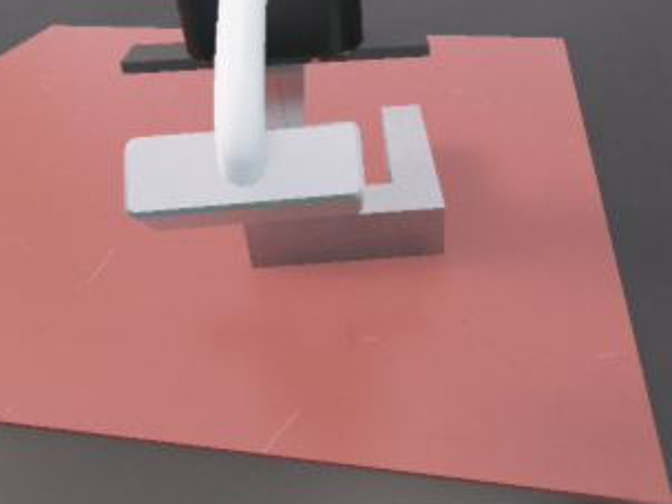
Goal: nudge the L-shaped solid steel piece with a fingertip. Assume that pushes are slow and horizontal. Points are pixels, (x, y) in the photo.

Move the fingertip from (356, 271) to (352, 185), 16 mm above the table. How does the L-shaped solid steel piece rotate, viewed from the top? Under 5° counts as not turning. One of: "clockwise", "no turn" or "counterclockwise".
clockwise
